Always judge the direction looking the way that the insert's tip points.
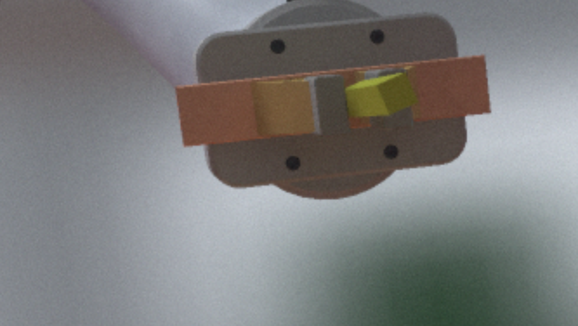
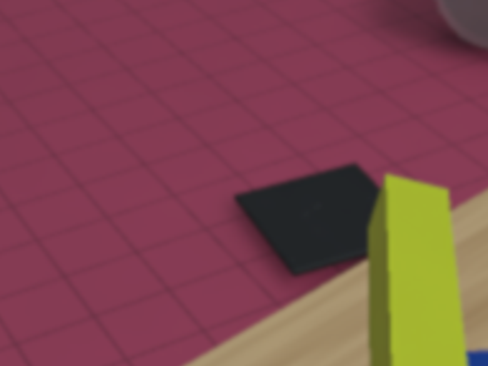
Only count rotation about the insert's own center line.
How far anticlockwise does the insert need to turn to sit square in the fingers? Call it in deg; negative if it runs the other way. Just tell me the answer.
17
